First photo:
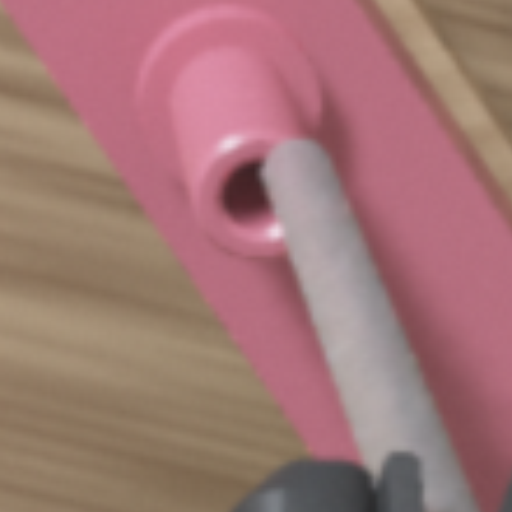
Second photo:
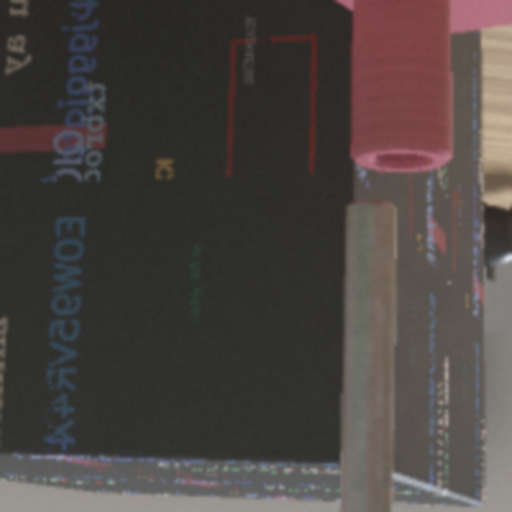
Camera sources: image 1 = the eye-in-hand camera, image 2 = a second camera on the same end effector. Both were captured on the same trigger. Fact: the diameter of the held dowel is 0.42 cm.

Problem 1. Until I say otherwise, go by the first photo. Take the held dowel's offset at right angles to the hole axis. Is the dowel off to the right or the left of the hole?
It's off to the right.
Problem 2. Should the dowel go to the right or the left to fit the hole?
It should go to the left.
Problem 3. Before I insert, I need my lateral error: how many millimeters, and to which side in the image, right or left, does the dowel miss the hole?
3 mm, right
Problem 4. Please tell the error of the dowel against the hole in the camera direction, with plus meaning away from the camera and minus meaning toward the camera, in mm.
-2 mm
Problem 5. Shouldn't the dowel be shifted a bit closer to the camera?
No
